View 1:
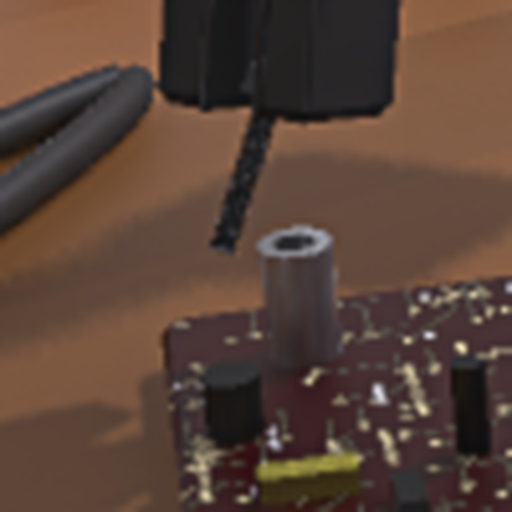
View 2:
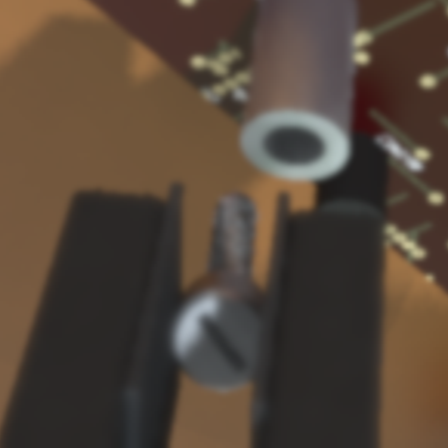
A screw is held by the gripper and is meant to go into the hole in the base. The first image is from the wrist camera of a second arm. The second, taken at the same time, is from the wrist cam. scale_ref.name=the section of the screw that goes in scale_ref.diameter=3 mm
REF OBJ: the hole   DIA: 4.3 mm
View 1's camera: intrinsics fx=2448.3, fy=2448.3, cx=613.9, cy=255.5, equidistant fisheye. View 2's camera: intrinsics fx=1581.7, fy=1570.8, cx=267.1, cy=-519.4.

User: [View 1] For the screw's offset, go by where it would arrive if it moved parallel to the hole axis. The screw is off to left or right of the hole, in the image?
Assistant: Left
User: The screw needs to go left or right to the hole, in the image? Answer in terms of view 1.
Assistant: Right
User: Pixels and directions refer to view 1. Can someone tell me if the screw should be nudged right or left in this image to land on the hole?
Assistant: It should be nudged right.
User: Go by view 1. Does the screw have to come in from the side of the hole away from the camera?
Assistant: No
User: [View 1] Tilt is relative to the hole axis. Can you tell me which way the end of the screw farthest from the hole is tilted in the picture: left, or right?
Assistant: Right
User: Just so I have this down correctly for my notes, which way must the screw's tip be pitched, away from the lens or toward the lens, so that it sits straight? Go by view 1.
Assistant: Away
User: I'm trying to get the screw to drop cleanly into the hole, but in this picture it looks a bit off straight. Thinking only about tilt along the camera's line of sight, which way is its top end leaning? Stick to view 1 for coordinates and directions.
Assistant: Away from the camera
